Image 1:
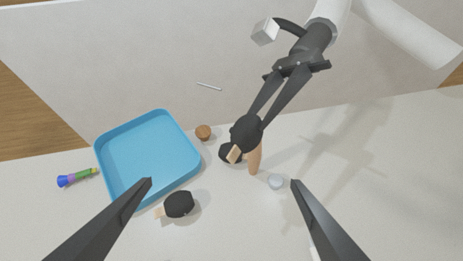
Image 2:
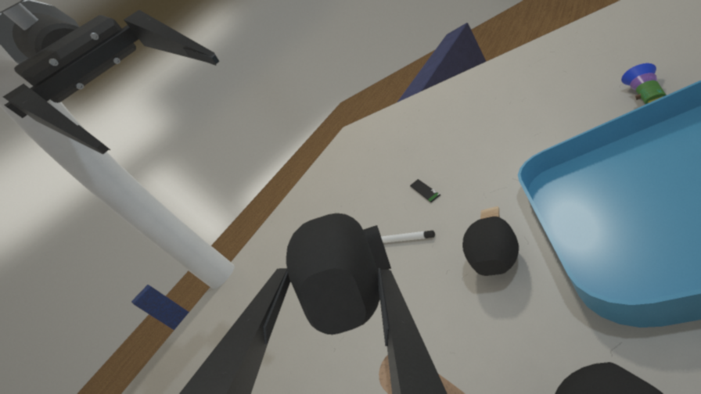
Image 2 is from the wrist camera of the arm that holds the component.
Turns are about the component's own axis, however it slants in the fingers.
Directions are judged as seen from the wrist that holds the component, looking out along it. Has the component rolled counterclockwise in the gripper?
Yes
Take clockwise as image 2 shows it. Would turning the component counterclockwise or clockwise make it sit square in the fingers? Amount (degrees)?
18 deg clockwise
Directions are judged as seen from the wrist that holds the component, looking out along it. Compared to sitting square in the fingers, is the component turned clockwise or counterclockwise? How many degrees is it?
18 deg counterclockwise
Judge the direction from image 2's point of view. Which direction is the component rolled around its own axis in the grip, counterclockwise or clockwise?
Counterclockwise
